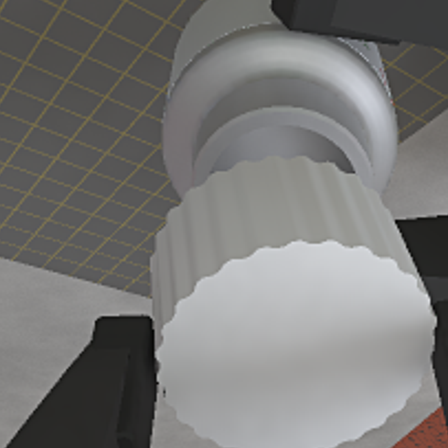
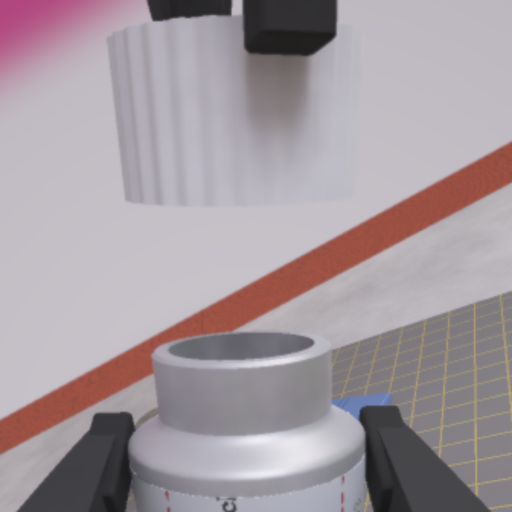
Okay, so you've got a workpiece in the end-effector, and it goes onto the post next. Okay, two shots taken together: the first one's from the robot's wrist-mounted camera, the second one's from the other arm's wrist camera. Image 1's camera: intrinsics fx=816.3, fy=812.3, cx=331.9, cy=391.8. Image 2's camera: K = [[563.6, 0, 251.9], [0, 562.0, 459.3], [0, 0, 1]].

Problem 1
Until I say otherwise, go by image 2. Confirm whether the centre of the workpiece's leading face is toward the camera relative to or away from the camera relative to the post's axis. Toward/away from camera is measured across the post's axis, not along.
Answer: Away

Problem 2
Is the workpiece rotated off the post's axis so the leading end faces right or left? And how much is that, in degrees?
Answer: 1.7° left

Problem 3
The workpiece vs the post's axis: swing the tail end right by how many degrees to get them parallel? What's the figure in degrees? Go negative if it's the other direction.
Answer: -1.7

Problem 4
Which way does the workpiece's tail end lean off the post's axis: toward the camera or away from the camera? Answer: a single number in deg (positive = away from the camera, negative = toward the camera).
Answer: -7.0

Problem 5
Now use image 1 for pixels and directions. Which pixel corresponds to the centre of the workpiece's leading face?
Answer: (277, 270)

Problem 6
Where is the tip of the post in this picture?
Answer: (283, 196)

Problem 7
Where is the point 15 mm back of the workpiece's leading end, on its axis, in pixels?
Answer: (291, 325)

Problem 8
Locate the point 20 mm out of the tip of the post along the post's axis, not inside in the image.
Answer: (286, 255)

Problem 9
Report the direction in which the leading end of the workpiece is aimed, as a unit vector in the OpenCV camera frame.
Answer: [-0.19, -0.68, 0.71]

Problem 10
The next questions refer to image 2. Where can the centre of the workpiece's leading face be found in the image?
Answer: (240, 196)

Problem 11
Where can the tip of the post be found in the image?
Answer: (241, 344)

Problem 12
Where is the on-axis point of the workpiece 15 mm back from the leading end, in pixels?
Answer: (237, 101)

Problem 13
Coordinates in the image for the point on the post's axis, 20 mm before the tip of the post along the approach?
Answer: (235, 237)

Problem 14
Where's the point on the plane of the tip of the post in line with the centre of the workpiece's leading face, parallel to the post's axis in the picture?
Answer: (247, 342)

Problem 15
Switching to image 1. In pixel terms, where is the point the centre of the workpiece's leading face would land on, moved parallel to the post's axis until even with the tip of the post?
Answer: (275, 188)
